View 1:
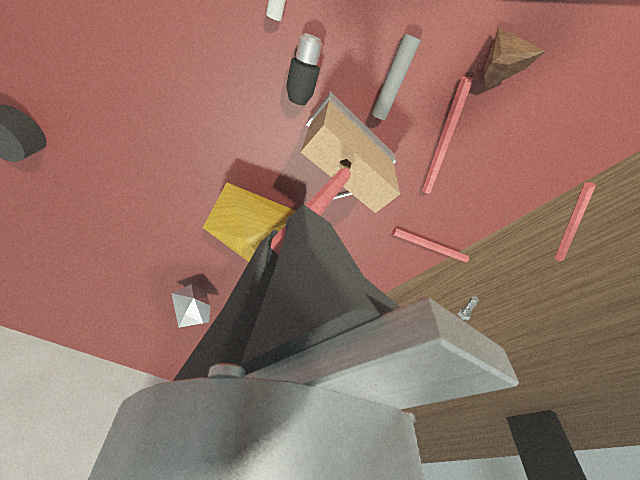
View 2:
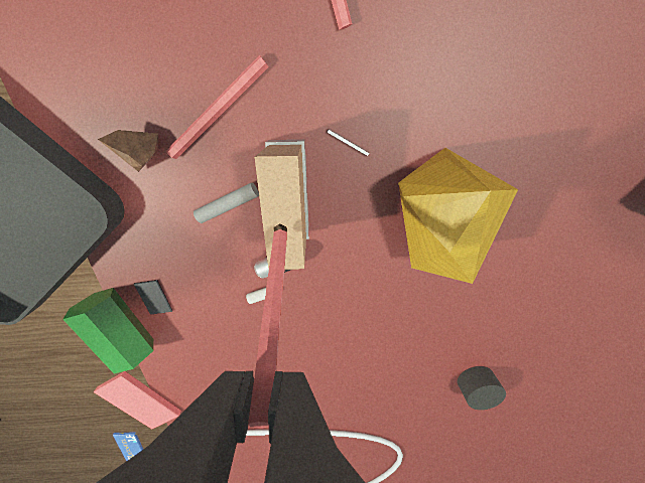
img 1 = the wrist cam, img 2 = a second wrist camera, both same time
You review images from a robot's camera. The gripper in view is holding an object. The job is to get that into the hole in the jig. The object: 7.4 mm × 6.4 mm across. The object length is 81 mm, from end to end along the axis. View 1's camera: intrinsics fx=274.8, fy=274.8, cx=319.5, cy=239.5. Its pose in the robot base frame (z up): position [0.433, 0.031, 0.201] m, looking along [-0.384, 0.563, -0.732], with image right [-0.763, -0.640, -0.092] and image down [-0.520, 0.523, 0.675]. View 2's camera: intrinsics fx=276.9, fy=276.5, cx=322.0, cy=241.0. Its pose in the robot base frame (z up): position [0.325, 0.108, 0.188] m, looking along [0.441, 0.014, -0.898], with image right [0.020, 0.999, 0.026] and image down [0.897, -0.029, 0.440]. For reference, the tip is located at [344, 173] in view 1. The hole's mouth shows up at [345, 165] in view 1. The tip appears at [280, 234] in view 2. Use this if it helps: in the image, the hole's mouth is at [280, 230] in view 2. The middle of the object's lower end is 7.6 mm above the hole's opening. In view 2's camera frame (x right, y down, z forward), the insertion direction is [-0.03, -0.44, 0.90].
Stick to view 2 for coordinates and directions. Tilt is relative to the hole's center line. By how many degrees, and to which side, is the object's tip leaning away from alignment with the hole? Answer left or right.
6 degrees, left
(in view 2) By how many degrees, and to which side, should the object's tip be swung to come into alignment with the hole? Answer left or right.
6 degrees, right
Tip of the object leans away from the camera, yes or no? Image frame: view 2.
No
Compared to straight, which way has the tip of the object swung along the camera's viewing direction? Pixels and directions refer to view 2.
Toward the camera
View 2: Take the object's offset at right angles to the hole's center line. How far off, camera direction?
1.3 mm too close to the camera.
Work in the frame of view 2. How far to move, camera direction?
1.3 mm away from the camera.
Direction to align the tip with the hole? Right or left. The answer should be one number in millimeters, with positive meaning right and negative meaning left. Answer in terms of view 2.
-0.6
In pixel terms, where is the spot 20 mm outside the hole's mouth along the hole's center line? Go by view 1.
[344, 183]
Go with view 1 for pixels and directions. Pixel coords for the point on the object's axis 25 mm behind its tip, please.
[331, 188]
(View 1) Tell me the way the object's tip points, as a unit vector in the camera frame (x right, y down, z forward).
[0.33, -0.48, 0.81]
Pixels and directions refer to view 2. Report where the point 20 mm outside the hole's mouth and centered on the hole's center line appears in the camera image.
[275, 248]
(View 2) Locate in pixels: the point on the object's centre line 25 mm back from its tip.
[276, 274]
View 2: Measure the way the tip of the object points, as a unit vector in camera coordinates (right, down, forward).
[-0.04, -0.70, 0.72]
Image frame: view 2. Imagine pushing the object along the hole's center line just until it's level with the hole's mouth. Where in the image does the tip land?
[282, 228]
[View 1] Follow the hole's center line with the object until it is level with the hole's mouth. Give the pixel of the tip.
[345, 167]
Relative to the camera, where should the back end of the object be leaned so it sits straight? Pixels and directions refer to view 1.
Away from the camera
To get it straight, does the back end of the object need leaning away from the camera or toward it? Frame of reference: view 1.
Away from the camera
